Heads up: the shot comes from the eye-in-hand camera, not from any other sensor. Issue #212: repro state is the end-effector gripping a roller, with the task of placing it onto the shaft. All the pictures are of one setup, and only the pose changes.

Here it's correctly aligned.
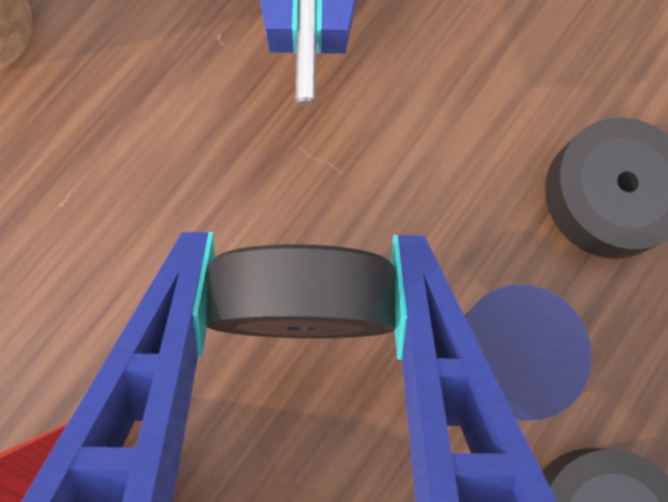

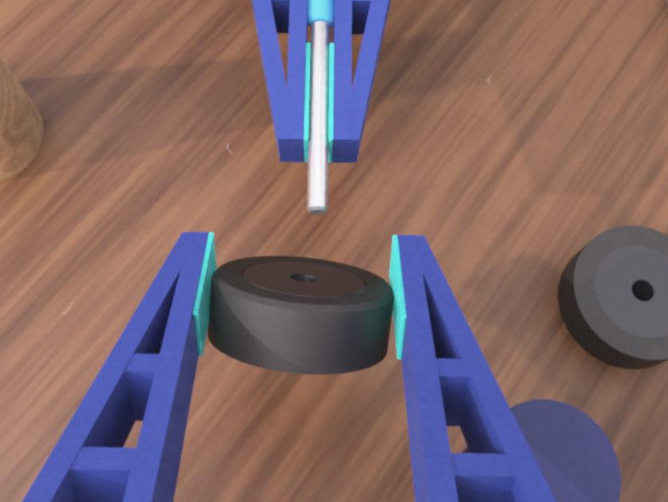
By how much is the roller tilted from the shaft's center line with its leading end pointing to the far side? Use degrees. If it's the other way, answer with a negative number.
-33.3
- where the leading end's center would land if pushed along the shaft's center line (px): (305, 213)
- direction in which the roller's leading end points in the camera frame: [0.10, -0.97, -0.22]
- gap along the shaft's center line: 11 mm
